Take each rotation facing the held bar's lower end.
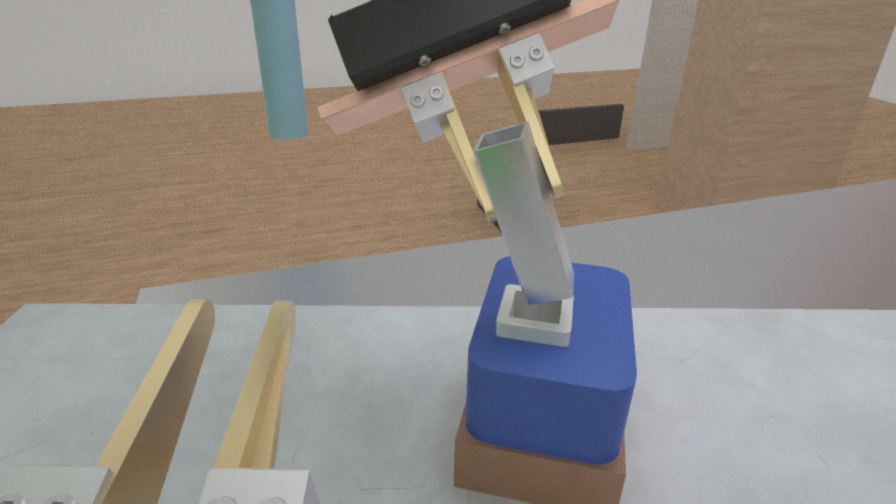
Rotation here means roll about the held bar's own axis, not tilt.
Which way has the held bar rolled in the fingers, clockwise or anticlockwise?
Anticlockwise
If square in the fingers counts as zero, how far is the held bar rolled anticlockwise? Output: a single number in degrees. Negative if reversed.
21
